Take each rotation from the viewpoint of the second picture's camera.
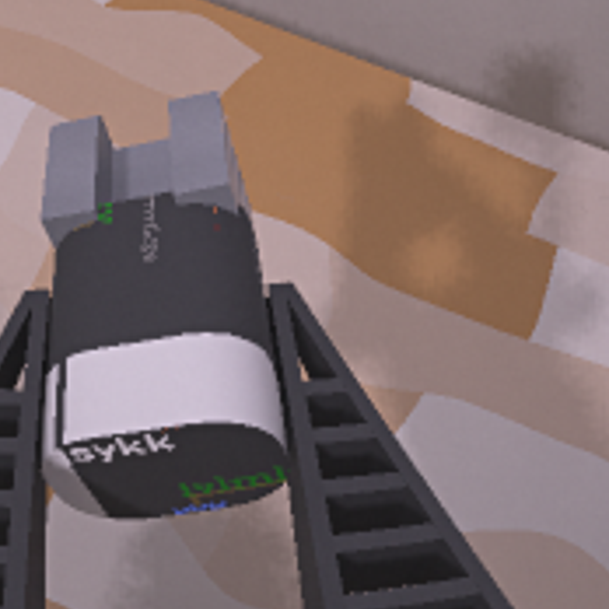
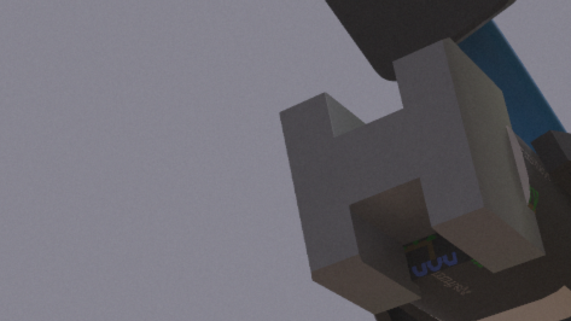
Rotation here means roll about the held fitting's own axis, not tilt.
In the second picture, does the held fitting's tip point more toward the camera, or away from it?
toward
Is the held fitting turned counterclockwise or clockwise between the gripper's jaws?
clockwise
